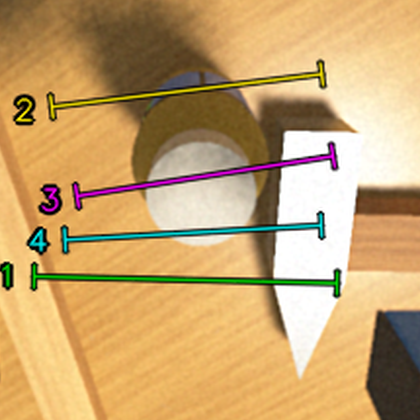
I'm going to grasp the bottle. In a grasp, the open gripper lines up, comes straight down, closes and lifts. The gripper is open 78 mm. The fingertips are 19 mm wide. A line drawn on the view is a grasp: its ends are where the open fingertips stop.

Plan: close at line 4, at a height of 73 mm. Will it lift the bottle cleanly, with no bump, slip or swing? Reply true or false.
false
